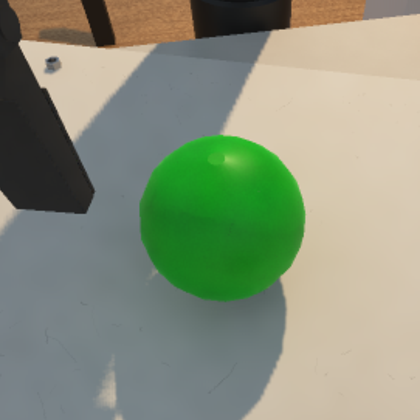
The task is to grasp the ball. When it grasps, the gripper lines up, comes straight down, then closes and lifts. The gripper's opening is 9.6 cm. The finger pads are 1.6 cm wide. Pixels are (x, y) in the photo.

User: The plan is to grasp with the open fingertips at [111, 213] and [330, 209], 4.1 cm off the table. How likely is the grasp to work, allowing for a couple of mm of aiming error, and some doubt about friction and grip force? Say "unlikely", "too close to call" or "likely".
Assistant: likely
